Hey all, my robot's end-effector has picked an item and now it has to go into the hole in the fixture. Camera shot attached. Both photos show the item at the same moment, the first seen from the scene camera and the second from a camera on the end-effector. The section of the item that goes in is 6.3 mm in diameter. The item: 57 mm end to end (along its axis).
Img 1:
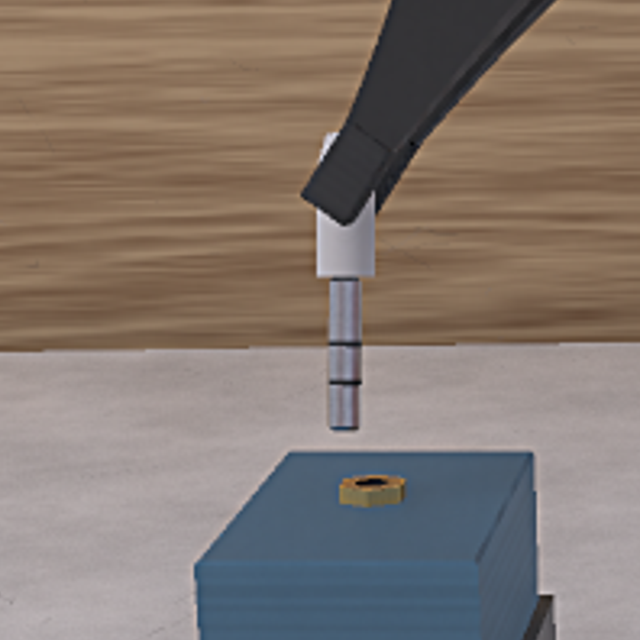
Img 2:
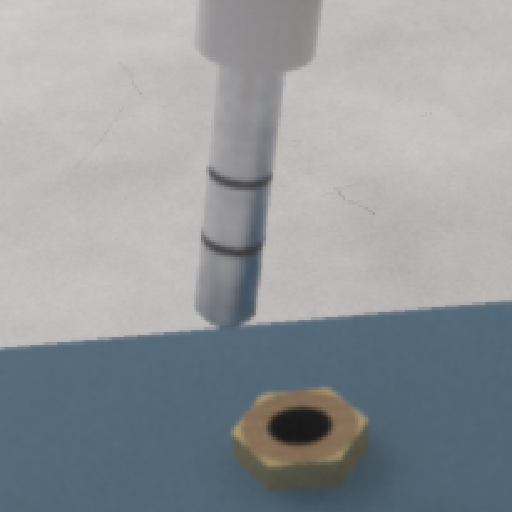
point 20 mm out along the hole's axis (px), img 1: (367, 383)
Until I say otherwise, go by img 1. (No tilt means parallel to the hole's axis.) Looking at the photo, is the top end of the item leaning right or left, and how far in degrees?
Right, 3.1°
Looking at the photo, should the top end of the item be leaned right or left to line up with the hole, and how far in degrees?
Left, 3.1°
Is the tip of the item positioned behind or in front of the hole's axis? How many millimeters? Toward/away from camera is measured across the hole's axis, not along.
in front, 6 mm
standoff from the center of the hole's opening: 12 mm
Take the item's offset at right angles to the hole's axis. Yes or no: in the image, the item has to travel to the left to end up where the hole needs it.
No
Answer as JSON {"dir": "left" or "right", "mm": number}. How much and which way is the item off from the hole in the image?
{"dir": "left", "mm": 5}
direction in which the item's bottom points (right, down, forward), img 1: [-0.02, 0.99, 0.16]
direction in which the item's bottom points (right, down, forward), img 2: [-0.11, 0.85, 0.51]
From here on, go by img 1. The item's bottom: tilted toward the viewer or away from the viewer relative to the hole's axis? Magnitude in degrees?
toward, 9.8°
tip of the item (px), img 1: (344, 431)
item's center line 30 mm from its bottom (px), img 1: (345, 276)
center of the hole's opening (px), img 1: (372, 482)
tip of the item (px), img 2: (224, 315)
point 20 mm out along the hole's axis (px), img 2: (287, 260)
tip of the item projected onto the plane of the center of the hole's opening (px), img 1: (347, 490)
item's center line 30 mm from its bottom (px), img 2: (254, 46)
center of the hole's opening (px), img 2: (299, 426)
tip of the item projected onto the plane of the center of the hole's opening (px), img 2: (234, 410)
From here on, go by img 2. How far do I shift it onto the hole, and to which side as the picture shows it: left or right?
7 mm to the right
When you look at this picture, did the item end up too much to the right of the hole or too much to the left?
left
